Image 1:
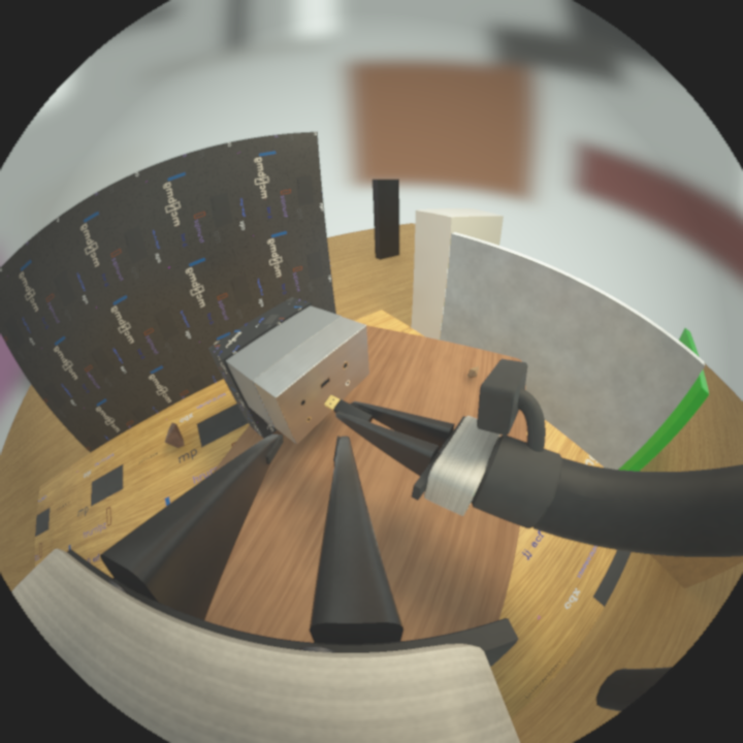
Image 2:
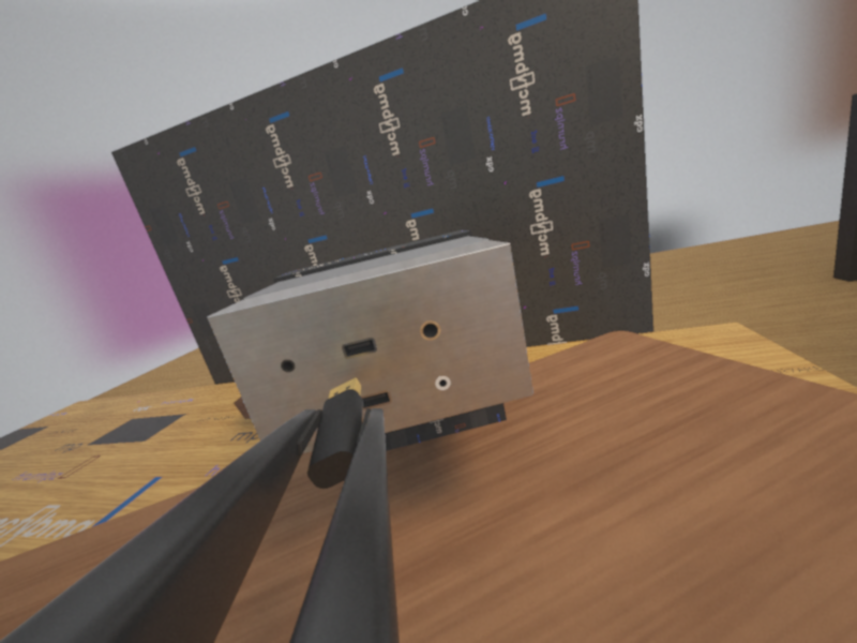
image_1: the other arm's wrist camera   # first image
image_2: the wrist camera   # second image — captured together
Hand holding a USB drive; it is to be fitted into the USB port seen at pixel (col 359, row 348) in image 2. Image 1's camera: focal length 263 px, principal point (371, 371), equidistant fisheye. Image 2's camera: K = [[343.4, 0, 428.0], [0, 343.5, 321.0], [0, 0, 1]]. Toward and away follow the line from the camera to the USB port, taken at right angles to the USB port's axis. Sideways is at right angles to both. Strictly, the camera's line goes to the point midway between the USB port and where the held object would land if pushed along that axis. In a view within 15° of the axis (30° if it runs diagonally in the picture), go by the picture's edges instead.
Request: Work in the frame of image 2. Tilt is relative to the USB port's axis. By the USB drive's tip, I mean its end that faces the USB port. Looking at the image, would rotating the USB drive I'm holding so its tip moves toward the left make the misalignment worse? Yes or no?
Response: Yes
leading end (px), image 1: (328, 400)
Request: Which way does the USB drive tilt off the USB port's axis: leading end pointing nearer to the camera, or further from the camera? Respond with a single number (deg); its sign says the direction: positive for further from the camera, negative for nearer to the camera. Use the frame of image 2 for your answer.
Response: -1
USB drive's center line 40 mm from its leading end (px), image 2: (336, 451)
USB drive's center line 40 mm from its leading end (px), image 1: (361, 418)
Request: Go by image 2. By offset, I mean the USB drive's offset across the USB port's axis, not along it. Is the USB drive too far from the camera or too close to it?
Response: Too far from the camera, by 15.2 mm.
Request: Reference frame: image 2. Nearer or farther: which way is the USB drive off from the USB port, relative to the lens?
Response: Farther
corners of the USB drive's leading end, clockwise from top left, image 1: (331, 394), (332, 397), (325, 406), (324, 404)
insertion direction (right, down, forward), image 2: [-0.09, -0.26, 0.96]
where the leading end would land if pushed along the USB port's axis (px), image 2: (348, 378)
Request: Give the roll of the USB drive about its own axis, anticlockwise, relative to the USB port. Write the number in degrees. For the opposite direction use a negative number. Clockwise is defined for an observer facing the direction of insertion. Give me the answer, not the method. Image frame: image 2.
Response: 12
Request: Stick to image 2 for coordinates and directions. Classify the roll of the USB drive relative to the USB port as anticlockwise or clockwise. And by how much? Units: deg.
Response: anticlockwise, 12°
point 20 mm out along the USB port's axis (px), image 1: (340, 391)
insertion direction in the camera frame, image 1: [-0.81, -0.36, 0.45]
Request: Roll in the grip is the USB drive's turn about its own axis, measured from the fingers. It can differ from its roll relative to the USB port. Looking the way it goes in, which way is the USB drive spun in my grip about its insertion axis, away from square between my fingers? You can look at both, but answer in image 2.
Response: Counterclockwise
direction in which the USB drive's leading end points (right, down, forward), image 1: [-0.85, -0.38, 0.38]
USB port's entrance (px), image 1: (325, 383)
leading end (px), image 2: (345, 387)
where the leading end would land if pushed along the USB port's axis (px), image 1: (321, 396)
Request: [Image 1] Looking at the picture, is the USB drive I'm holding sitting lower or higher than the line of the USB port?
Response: lower
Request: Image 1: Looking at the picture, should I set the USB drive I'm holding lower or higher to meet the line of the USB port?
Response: higher
